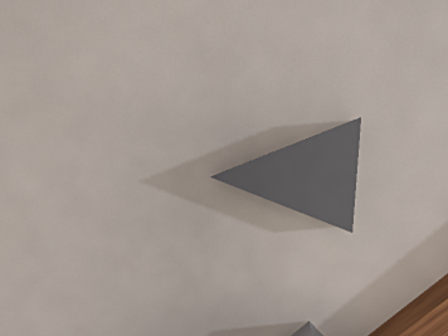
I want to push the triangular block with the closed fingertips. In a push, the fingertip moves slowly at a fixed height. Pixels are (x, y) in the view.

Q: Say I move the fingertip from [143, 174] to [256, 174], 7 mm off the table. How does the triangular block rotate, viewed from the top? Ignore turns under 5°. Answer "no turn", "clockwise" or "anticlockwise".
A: no turn
